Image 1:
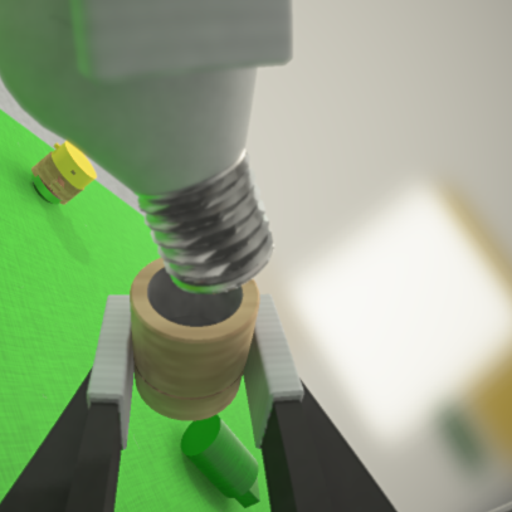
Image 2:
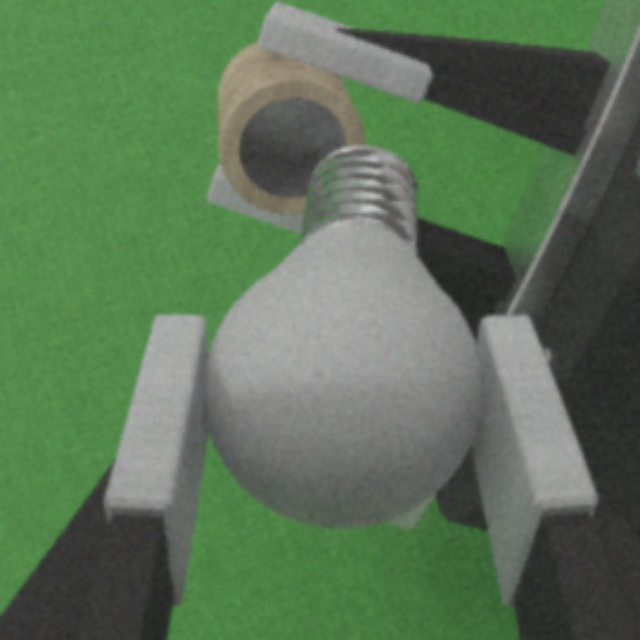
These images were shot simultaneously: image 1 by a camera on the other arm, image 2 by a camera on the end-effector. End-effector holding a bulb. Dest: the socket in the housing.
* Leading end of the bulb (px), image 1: [222, 259]
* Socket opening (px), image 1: [195, 290]
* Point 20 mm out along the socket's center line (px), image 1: [201, 178]
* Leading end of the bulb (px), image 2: [363, 185]
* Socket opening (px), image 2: [293, 149]
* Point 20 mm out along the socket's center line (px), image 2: [308, 212]
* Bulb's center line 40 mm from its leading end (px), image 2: [333, 470]
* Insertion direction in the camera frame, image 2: [0.00, -0.39, 0.92]
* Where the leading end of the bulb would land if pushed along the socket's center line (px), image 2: [348, 148]
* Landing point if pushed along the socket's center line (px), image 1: [213, 326]
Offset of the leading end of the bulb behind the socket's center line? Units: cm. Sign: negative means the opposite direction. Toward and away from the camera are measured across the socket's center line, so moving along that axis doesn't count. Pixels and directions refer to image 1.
-0.71
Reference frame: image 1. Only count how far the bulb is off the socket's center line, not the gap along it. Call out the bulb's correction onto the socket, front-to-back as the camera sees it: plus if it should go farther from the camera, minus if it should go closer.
+7.1 mm
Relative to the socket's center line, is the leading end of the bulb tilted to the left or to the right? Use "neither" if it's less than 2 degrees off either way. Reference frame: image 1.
Right
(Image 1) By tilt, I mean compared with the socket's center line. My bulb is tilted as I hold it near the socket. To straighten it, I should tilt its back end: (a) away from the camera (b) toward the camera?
b
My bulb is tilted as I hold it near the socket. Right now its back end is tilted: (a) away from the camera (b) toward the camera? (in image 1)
a
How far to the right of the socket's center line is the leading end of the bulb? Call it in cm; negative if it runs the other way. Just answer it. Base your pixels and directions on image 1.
+0.33
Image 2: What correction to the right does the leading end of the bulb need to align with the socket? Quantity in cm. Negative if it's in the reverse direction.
-0.74
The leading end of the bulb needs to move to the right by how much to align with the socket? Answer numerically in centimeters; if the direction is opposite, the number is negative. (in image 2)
-0.74
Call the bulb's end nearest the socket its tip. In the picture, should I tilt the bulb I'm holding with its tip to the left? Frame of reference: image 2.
Yes
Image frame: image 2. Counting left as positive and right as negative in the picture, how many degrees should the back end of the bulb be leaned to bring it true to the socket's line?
-17°
